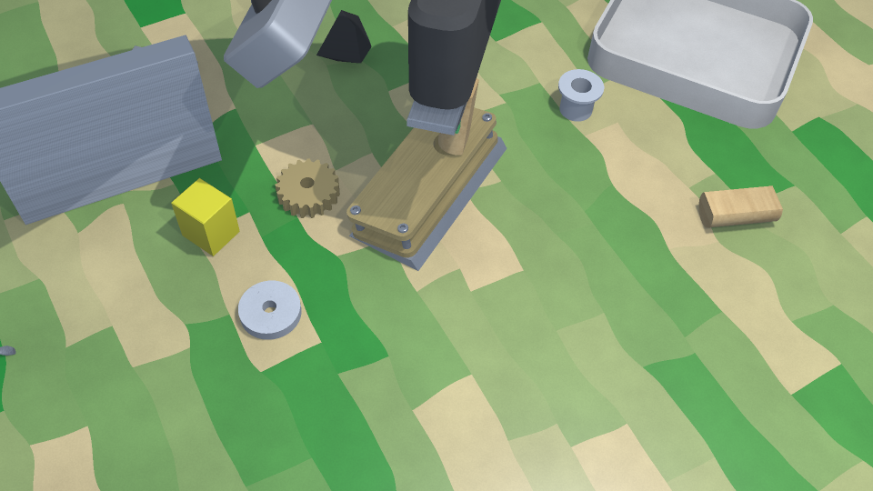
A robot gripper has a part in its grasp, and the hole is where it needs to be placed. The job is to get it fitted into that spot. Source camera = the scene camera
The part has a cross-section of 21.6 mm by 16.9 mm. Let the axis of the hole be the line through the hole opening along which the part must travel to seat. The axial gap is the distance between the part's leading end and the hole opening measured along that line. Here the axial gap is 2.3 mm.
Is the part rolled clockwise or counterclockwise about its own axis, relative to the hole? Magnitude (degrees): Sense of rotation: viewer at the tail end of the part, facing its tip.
Counterclockwise, 16°

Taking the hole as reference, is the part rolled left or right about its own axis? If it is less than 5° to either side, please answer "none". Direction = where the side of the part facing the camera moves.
Right

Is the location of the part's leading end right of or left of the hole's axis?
Right

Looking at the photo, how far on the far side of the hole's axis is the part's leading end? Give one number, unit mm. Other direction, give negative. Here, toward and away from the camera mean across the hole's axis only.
-3.5

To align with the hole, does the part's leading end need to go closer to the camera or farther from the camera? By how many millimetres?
Farther, 3.5 mm

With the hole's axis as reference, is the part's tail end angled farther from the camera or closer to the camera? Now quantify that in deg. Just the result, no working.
Farther, 1°

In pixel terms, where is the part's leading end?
(455,142)

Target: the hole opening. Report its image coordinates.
(451,142)

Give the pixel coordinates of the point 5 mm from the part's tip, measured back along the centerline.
(456,136)

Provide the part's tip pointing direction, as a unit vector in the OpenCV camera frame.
[-0.11, 0.67, 0.74]

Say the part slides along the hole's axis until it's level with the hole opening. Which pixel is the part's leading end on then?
(456,145)
